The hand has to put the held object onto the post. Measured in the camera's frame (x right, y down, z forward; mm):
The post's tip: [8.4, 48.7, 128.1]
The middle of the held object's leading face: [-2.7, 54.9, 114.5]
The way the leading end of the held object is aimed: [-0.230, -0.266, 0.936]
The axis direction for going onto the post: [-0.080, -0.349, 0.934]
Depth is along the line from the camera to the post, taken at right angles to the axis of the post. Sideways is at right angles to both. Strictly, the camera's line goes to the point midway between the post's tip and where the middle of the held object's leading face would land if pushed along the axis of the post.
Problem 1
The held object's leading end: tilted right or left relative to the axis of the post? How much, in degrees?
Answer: left, 9°
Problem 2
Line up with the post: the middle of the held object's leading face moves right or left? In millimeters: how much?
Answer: right, 12 mm
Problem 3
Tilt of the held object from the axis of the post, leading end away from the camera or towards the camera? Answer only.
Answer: away
